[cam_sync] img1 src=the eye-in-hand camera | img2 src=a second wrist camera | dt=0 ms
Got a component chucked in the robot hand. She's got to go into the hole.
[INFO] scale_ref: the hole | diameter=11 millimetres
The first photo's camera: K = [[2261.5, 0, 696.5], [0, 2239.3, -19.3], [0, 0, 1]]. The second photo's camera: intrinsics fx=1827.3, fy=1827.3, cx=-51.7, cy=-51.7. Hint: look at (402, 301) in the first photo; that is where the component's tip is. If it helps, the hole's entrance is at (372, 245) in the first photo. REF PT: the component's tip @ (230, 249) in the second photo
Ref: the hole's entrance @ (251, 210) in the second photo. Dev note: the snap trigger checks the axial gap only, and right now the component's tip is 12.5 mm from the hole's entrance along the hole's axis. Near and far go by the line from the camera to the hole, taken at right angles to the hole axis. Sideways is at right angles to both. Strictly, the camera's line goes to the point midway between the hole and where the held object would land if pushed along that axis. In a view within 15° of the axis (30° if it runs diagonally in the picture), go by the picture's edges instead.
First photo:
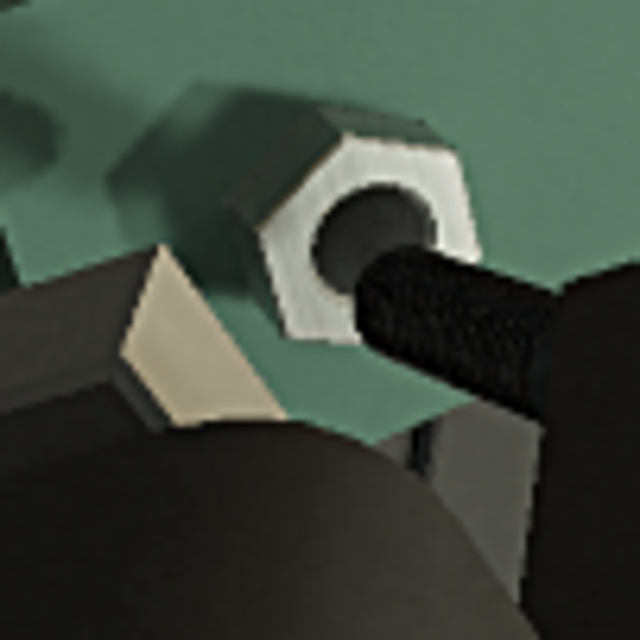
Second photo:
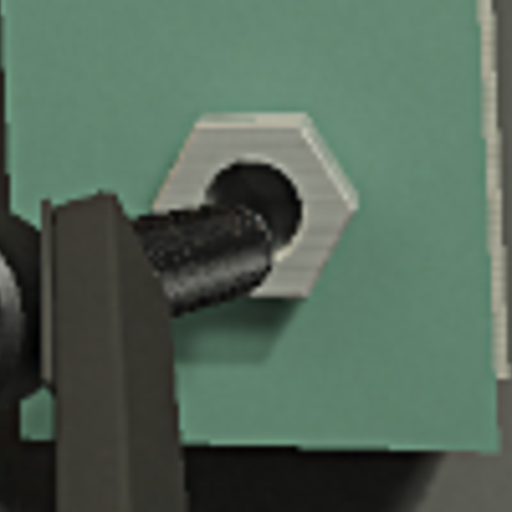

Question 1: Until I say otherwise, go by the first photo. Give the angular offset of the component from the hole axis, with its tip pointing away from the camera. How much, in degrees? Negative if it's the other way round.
10

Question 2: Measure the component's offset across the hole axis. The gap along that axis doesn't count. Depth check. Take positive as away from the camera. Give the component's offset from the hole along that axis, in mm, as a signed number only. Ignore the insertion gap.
-1.7

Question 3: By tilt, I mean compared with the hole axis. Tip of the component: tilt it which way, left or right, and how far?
11° to the right

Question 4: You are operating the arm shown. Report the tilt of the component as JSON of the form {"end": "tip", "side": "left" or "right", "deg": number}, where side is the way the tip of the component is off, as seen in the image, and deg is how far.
{"end": "tip", "side": "left", "deg": 11}

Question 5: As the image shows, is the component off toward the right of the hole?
No

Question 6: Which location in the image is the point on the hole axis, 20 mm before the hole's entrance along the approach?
(461, 338)

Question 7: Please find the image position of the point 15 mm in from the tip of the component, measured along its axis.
(480, 331)

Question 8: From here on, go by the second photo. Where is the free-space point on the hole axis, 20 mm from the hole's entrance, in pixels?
(230, 243)

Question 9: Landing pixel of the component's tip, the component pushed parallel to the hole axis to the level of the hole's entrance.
(243, 228)

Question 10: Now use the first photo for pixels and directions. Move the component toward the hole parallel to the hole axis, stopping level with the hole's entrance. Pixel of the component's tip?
(349, 244)

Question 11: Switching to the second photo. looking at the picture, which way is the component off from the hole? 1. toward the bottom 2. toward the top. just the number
1

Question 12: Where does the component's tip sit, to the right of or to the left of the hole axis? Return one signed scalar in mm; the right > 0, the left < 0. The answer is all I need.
-0.9
